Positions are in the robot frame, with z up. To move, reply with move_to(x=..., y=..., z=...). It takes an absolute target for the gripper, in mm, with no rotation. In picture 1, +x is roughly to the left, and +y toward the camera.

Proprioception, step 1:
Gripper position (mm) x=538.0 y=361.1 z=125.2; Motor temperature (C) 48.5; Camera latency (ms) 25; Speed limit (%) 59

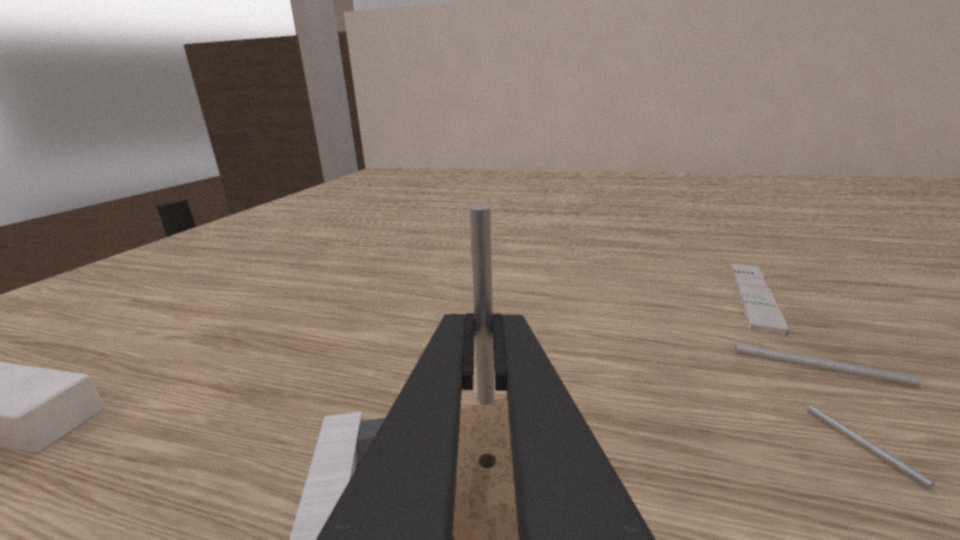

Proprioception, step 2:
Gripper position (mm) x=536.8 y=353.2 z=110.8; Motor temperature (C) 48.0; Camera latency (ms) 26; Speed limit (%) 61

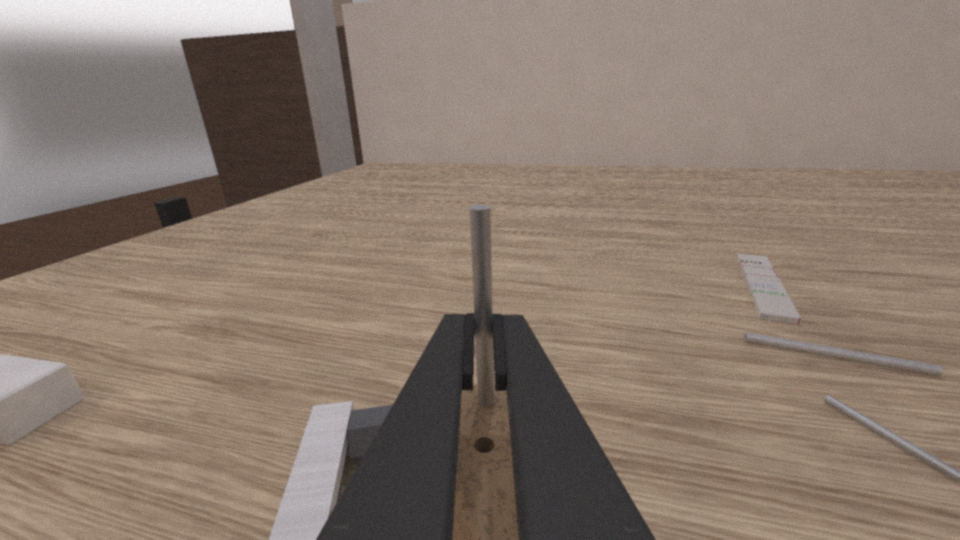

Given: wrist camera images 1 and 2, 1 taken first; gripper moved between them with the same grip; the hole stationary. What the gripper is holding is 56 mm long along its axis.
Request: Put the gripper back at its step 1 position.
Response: move_to(x=538.0, y=361.1, z=125.2)
